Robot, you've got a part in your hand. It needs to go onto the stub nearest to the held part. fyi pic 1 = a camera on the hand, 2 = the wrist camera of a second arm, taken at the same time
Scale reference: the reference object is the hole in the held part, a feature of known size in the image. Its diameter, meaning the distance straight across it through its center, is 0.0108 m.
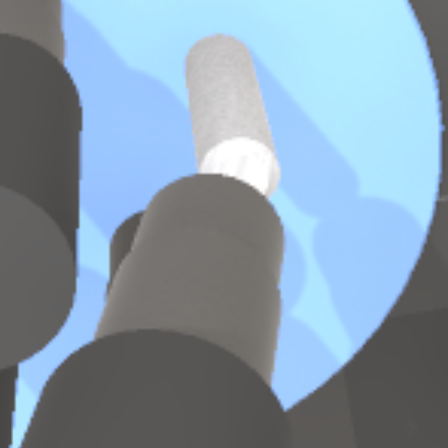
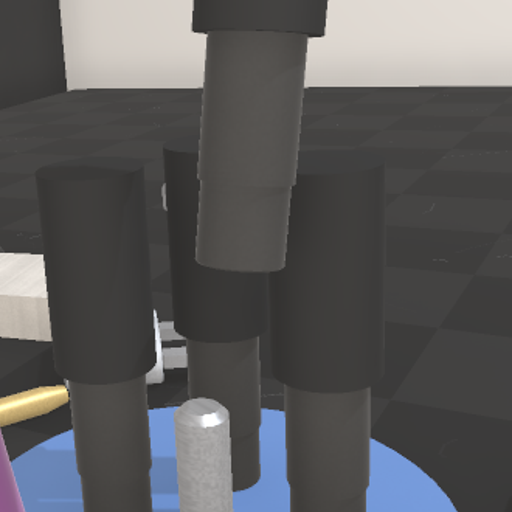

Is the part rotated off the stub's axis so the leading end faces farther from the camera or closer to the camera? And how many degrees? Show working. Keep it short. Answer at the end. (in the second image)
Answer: If it were straight, the part would be seen about 72° from end-on
It's seen about 79° from end-on
Its rear end leans 79 - 72 = 7° farther from the camera, so its leading end points closer to the camera
Answer: closer, 7°
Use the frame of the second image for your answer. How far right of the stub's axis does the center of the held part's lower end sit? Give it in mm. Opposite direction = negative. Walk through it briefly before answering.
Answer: Leading end at x=239, y=263, stub at x=200, y=406
Gap along the axis ≈ 27.2 mm
Pushed straight on, it lands at x=244, y=403
Its miss has a component of 44.1 px right
Scale that way ≈ 5.48 px/mm
Offset = 44.1 / 5.48 = 8.0 mm
Answer: 8.0
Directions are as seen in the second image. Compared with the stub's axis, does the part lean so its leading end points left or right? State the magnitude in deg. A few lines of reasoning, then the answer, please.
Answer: Leading end at x=239, y=263
30 mm back along its center line: x=252, y=91
If it were straight, that would be at x=232, y=92
The difference has a component of 20.8 px right
At about 6.03 px/mm, that's 20.8 / 6.03 = 3.4 mm
Its rear end leans asin(3.4 / 30) = 7° that way, so its leading end points left
Answer: left, 7°
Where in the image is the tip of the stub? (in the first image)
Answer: x=240, y=180
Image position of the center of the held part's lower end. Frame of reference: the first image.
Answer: x=211, y=238
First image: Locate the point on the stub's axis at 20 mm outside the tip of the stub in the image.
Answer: x=254, y=255
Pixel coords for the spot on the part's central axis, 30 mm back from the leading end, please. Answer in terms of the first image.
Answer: x=175, y=384
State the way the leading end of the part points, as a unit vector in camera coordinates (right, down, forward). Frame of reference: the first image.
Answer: [0.24, -0.40, 0.88]
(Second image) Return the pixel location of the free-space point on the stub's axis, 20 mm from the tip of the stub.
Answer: x=195, y=305
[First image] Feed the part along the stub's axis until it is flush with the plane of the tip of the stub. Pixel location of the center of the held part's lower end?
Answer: x=197, y=137
